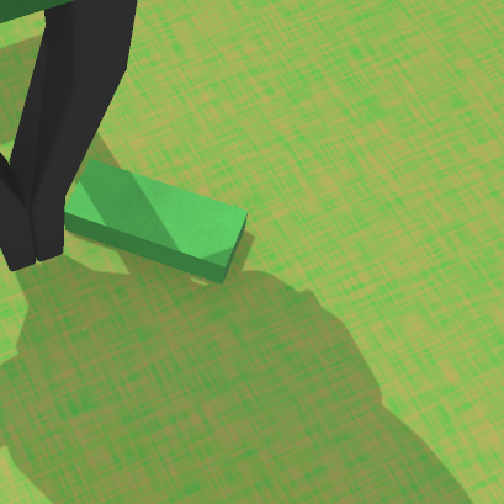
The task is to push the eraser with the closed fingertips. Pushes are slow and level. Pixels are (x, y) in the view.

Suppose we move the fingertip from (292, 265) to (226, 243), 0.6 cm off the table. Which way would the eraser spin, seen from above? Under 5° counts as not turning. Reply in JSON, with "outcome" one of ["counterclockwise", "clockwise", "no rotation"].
{"outcome": "no rotation"}
